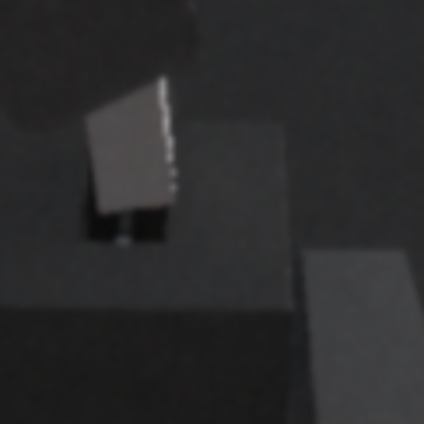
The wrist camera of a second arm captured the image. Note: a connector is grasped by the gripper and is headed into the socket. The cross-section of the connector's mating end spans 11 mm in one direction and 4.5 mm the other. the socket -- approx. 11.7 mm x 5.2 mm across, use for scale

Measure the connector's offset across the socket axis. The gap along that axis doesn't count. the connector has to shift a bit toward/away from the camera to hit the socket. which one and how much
toward, 1 mm
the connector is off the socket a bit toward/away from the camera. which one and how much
away, 1 mm
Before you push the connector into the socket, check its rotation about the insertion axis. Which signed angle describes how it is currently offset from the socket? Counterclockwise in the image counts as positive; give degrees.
+4°
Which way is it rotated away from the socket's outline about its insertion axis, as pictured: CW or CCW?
CCW
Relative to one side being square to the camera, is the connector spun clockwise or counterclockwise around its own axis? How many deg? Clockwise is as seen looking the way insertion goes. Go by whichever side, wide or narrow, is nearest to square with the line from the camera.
clockwise, 2 degrees
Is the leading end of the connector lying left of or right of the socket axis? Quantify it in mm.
right, 1 mm
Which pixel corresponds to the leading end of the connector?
(135,167)
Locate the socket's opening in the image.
(125,194)
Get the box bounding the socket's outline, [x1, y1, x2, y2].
[77, 148, 170, 243]
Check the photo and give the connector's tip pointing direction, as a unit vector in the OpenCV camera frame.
[0.10, 0.92, 0.37]
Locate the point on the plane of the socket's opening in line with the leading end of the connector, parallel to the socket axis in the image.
(135,182)
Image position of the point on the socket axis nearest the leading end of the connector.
(125,178)
